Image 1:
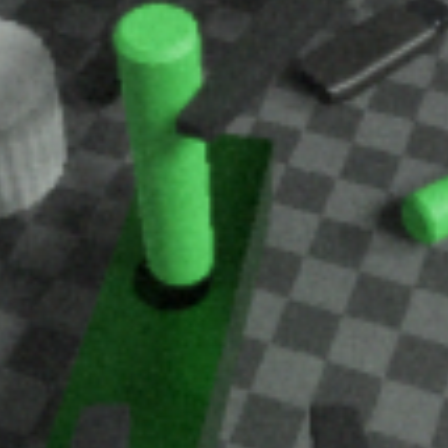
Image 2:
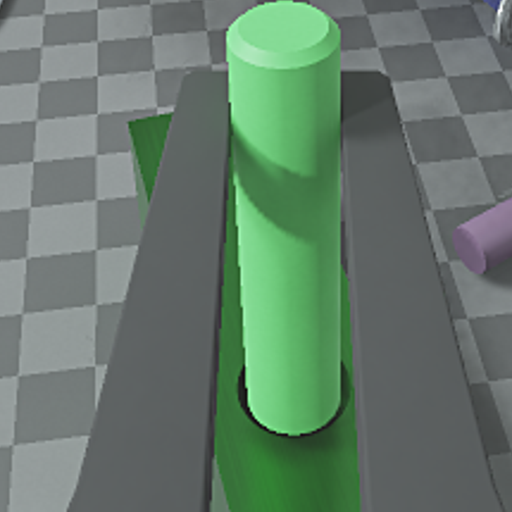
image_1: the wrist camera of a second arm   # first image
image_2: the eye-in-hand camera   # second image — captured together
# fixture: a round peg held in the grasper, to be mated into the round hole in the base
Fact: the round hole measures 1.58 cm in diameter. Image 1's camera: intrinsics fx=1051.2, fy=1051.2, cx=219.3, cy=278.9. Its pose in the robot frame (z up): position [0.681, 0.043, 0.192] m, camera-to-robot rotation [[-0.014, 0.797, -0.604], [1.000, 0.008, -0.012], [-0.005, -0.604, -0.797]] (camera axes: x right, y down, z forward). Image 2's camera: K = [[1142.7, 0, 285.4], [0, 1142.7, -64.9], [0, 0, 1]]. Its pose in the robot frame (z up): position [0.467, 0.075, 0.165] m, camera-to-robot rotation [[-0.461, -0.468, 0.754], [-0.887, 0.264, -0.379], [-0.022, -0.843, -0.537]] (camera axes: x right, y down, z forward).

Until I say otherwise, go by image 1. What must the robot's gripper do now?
Tilt the round peg's tail end 3° away from the camera, pivoting on its lower end. Move the round peg 1.8 mm left and 3.0 mm toward the camera. Then slide it straight in.
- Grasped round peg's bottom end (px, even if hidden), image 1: (180, 262)
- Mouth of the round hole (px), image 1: (172, 279)
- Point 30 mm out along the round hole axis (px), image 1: (165, 175)
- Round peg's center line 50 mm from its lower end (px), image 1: (160, 79)
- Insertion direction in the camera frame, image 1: [0.00, 0.60, 0.80]
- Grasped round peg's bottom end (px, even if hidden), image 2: (294, 400)
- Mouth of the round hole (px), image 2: (293, 385)
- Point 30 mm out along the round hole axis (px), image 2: (289, 234)
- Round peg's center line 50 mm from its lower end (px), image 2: (285, 104)
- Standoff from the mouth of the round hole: 1.7 mm
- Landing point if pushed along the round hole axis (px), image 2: (294, 408)
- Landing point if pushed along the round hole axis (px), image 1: (180, 267)
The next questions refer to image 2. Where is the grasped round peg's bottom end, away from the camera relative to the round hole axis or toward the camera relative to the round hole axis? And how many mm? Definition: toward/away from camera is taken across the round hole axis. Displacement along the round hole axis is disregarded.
Toward, 3.5 mm
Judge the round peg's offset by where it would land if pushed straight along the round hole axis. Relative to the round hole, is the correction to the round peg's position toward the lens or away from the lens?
Away from the lens
